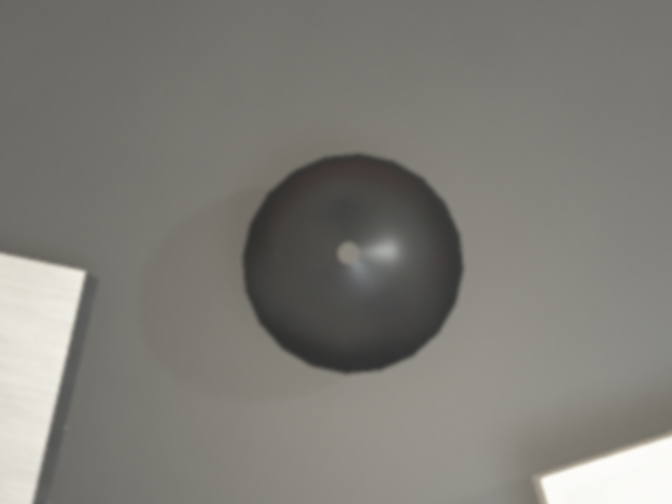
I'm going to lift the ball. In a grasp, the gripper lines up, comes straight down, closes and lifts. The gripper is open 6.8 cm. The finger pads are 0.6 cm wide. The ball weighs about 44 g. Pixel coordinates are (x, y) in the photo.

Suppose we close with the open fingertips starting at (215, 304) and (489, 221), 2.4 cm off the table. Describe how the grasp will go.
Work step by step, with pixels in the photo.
Way in: clear.
The fingers overlap it by 2.8 cm from their tips.
Width at the pads: 5.2 cm
Once gripped, the pads press on it head-on.
Weight: about 44 g
Center of mass: (353, 263), 0.0 cm horizontally from the middle of where it's gripped
The pads can hold that.
Answer: It's held firmly, and lifts cleanly.
